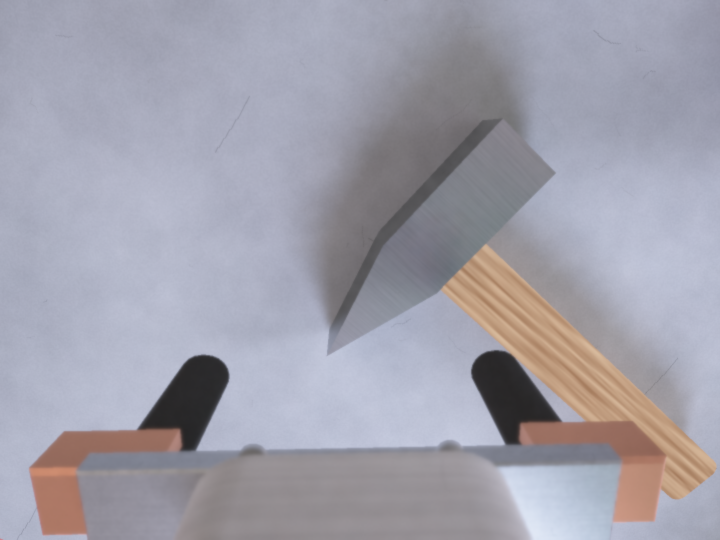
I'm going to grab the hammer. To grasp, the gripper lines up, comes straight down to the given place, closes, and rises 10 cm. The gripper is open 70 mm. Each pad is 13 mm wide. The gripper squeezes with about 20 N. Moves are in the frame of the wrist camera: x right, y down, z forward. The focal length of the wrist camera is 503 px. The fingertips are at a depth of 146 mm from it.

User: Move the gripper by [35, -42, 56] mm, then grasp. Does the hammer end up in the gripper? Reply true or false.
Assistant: true
